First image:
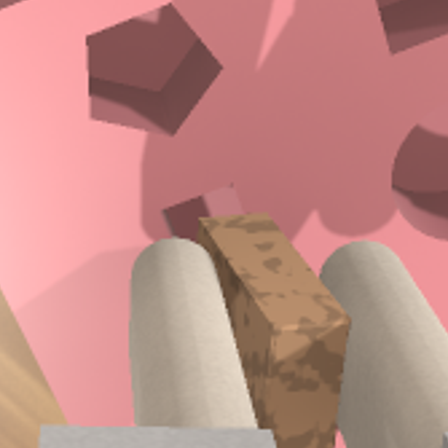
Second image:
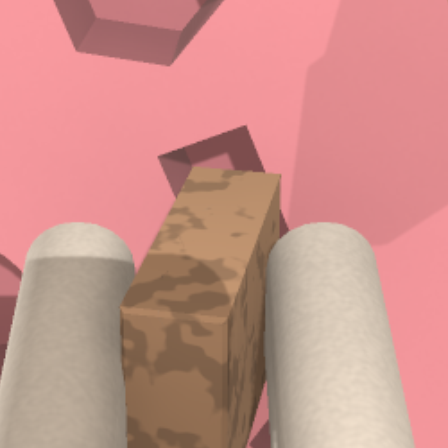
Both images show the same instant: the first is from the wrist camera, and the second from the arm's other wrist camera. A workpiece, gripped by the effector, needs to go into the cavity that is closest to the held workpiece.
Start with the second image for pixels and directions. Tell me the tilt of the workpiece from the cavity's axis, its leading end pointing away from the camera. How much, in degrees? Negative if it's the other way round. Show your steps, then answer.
If it were straight, the workpiece would be seen about 25° from end-on
It's seen about 30° from end-on
Its rear end leans 30 - 25 = 5° further from the camera, so its leading end points nearer to the camera
=> -5
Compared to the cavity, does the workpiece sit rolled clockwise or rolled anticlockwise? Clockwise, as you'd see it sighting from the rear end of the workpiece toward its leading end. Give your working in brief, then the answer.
Across its leading end, its midline runs from [198, 251] to [275, 258]
Matched to the cavity, that would run from [201, 264] to [273, 245]
So it's rolled about 22° clockwise
=> Clockwise
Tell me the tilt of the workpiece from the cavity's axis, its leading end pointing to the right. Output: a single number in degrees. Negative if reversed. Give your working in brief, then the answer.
Leading end at [236, 255]
30 mm back along its center line: [180, 399]
If it were straight, that would be at [223, 386]
The difference has a component of 41.8 px to the left
At about 10.33 px/mm, that's 41.8 / 10.33 = 4.0 mm
Its rear end leans asin(4.0 / 30) = 8° that way, so its leading end points to the right
=> 8
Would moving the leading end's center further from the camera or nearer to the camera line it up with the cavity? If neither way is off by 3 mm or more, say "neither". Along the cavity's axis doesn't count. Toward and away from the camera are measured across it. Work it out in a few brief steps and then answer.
The second image: leading end at [236, 255], cavity at [237, 225]
The first image: leading end at [226, 282], cavity at [220, 260]
Let g be the gap along the axis, d the offset away from the second image's camera, and s the offset to the right in the second image
s ≈ 0.3 mm
In the second image it looks 3.5 mm out along the axis: 0.4 g + 0.92 d = 3.5
In the first image it looks 3.4 mm out along the axis: 0.53 g - 0.78 d - 0.34 s = 3.4
Solving: g = 7.4 mm, d = 0.6 mm
=> neither
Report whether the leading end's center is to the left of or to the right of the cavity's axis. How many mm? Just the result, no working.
0.3 mm right
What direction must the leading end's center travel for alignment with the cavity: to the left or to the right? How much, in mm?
0.3 mm left
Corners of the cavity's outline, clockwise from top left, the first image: [159, 210], [232, 183], [277, 308], [208, 332]
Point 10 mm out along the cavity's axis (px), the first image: [230, 294]
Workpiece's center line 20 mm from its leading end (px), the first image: [271, 350]
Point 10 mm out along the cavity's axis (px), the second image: [233, 260]
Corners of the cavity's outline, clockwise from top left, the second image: [157, 156], [246, 124], [314, 292], [228, 320]
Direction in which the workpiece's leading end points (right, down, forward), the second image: [0.21, -0.39, 0.90]
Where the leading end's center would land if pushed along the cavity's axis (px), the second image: [239, 229]
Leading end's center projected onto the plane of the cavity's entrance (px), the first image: [218, 257]
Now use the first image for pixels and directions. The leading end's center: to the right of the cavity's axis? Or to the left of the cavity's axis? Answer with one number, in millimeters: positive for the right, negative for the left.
0.0
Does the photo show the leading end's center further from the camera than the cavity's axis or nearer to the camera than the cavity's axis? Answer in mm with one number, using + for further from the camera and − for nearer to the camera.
-0.6
